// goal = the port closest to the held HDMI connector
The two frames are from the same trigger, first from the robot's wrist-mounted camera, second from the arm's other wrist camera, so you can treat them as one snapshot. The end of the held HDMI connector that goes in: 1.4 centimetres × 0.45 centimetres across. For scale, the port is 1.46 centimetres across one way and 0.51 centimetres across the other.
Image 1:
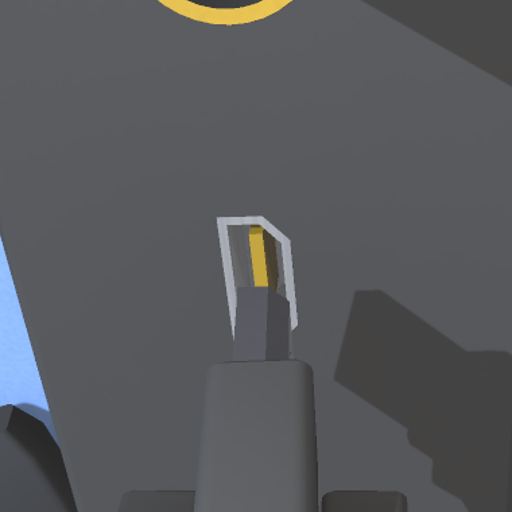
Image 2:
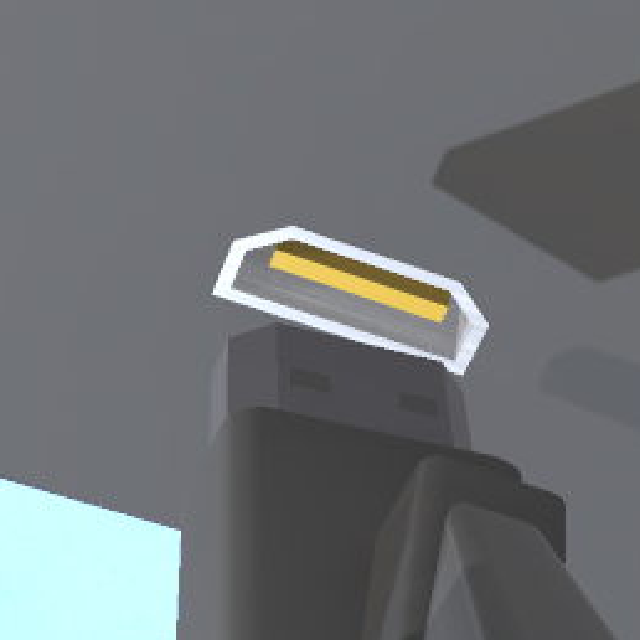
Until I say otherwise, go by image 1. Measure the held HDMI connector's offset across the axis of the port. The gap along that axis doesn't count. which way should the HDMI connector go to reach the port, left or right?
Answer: left
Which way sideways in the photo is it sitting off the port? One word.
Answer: right
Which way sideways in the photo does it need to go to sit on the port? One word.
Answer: left
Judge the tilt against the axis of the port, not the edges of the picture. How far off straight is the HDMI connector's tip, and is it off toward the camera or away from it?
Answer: 9°, toward the camera
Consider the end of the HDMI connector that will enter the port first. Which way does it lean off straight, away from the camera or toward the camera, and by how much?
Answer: Toward the camera, 9°
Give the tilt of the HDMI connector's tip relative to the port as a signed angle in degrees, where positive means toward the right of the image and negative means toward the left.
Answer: -5°
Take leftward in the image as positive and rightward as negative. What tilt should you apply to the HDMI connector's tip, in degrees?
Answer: -5°
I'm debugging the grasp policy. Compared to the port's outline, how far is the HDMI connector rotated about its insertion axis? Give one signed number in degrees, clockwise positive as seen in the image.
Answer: 2°
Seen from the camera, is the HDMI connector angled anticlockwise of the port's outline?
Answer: No
